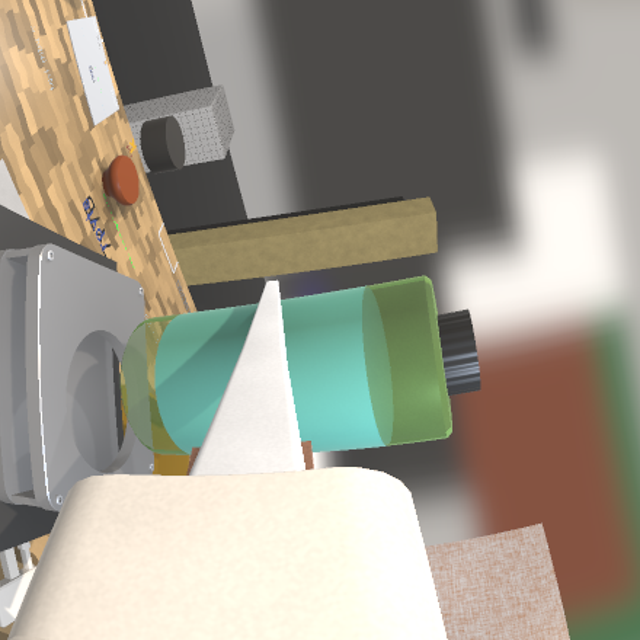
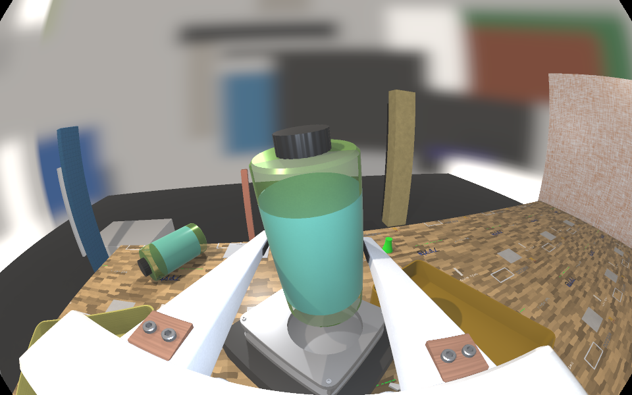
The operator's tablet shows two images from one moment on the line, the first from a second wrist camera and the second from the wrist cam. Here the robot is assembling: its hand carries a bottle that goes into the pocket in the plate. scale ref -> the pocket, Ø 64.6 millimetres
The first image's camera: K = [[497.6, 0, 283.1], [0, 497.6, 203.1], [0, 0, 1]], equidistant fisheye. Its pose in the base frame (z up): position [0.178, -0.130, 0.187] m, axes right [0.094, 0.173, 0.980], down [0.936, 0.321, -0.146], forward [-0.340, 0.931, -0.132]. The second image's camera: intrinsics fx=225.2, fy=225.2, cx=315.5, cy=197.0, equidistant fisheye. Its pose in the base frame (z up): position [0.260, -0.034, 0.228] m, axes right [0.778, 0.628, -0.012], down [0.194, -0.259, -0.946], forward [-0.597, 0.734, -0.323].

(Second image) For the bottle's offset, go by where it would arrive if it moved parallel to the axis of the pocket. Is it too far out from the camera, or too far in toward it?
Too far out from the camera, 10.4 mm.
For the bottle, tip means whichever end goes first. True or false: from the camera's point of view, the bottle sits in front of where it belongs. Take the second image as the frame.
False
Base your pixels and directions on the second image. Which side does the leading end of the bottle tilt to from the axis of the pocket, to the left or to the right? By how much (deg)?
6° right
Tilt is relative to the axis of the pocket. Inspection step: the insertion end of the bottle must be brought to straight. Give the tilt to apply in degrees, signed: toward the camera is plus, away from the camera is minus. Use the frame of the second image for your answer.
7°
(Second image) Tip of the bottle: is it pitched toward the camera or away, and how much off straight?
Away, 7°
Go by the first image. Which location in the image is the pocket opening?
(107, 401)
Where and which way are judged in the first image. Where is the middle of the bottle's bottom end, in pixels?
(159, 385)
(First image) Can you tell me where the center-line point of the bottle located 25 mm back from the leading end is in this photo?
(209, 383)
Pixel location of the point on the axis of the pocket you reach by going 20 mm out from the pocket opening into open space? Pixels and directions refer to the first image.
(147, 401)
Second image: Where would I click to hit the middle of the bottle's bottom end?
(324, 297)
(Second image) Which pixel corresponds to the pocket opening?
(325, 323)
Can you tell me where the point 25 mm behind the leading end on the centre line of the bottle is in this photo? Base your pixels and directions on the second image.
(321, 277)
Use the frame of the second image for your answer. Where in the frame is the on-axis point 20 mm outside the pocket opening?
(325, 308)
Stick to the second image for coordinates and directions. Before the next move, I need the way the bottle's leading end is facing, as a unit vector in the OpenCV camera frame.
[0.12, 0.89, 0.43]
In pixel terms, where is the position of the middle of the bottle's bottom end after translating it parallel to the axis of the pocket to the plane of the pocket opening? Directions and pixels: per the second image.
(324, 314)
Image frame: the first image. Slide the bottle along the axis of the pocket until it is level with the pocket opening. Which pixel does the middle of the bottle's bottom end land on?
(114, 387)
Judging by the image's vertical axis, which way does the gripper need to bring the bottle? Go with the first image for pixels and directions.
Down
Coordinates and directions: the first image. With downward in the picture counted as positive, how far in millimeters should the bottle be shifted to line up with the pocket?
+6.7 mm
